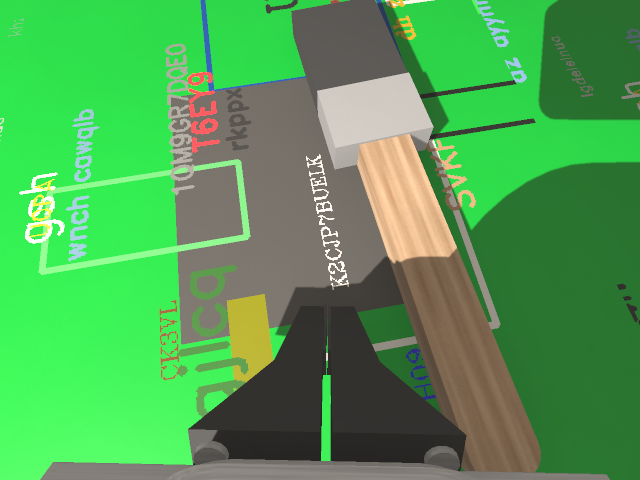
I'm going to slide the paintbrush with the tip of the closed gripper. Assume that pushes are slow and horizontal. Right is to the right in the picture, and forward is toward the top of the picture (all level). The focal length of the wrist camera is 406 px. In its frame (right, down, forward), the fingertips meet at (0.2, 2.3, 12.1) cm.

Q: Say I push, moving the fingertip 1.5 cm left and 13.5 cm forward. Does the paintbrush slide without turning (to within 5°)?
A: Yes.

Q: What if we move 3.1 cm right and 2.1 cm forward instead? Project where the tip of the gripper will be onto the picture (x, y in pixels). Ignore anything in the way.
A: (425, 250)

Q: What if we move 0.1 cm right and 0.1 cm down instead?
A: (330, 317)
